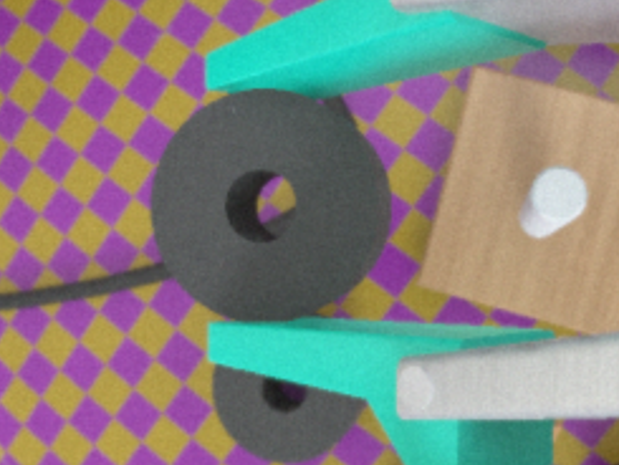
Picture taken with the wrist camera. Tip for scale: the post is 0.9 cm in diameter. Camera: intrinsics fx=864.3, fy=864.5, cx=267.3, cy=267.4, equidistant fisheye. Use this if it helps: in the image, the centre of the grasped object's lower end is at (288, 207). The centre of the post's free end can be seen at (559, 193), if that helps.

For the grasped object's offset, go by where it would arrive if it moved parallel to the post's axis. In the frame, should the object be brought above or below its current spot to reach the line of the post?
Above

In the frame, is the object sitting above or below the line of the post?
Below

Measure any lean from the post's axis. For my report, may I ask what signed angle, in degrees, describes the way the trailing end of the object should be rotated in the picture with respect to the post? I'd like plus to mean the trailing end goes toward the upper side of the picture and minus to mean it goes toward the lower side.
+4°

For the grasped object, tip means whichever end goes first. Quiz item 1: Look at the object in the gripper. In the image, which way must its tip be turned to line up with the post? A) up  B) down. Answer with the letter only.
B

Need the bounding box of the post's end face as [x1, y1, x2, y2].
[535, 168, 583, 218]

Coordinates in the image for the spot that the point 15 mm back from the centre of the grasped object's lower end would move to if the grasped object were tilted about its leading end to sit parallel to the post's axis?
(265, 199)

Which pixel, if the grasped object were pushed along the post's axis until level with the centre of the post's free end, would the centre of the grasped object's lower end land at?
(290, 207)

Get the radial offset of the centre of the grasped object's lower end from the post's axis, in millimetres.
43.6 mm
